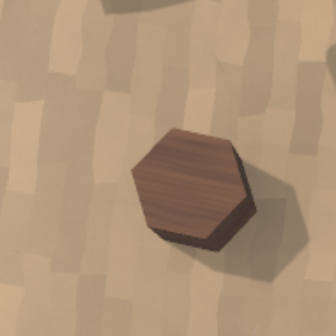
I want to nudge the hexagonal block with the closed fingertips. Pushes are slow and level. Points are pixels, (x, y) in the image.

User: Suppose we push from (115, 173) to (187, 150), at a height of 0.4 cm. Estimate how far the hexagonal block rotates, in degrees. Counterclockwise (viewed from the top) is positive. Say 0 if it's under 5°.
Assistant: -21

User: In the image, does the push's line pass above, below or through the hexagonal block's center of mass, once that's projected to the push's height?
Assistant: Above it

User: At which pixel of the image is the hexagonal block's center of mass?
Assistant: (195, 191)

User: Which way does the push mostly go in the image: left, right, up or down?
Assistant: right
